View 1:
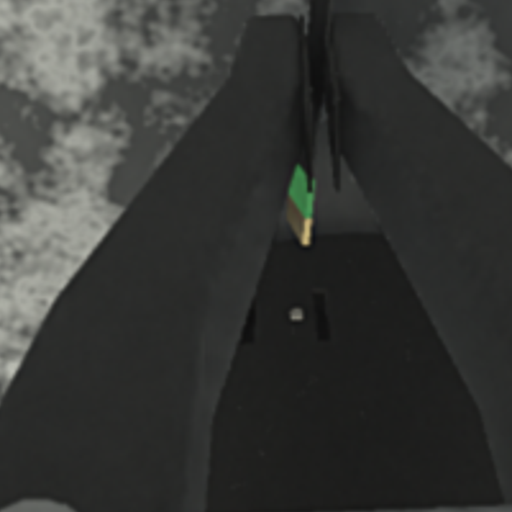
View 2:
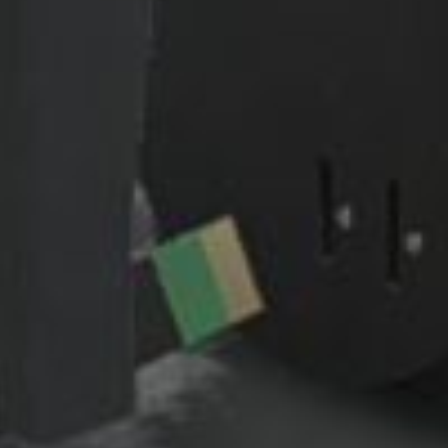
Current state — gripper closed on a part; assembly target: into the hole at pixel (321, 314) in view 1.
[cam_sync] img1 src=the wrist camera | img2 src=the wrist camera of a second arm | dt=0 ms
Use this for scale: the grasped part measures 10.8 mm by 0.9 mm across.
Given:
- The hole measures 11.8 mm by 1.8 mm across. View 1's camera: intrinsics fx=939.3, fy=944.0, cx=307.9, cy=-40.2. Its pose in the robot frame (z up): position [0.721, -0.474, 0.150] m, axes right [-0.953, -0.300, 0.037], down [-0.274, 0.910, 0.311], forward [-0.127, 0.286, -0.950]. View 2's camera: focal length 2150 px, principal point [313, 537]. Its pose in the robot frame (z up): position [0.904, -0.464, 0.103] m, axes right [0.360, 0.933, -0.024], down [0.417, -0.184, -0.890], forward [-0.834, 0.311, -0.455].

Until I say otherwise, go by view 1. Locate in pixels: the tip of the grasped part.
[297, 230]
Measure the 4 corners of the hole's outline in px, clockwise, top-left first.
[314, 290], [325, 290], [329, 339], [317, 340]
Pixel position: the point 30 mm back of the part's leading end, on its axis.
[316, 42]
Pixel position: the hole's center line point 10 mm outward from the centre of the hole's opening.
[320, 261]
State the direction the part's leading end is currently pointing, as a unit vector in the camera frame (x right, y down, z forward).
[-0.10, 0.99, 0.08]
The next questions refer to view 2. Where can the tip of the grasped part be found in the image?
[244, 262]
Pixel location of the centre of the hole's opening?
[324, 209]
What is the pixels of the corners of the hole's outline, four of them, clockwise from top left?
[318, 157], [328, 161], [330, 260], [320, 257]
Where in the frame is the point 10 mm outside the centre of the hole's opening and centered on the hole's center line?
[255, 229]
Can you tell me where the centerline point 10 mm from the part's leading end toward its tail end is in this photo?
[167, 300]
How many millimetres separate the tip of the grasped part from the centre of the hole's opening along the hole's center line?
14.4 mm
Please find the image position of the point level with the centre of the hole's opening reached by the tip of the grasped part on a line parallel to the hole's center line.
[345, 232]
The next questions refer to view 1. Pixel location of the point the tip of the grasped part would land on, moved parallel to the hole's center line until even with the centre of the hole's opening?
[298, 307]
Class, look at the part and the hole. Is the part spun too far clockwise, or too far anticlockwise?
anticlockwise
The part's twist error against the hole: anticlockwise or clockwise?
The twist error is anticlockwise.
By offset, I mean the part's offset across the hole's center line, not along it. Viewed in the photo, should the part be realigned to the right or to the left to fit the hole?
Right
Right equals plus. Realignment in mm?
3.7 mm
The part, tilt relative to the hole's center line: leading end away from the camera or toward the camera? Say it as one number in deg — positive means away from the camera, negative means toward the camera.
-13.2
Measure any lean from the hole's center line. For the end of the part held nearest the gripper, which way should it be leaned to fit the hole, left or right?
left
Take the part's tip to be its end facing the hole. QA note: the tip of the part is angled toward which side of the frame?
Left
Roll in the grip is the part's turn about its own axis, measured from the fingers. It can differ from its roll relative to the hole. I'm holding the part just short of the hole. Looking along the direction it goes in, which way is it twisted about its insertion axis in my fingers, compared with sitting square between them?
Counterclockwise
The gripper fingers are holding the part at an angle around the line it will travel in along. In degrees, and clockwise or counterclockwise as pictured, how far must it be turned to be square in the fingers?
12.7 degrees, clockwise
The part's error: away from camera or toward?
Away from the camera.
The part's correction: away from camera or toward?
Toward the camera.
